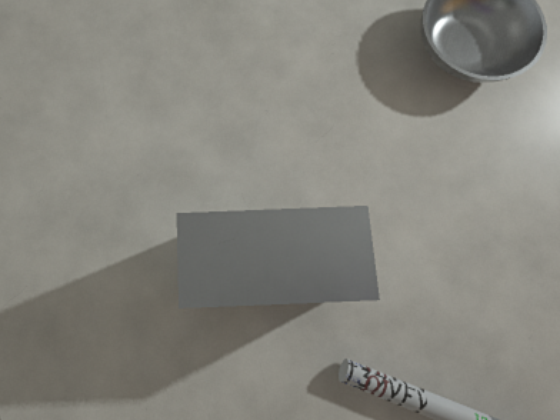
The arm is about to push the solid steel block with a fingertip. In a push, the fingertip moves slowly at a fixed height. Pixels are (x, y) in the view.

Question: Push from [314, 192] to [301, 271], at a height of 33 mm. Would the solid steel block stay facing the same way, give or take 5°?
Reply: No
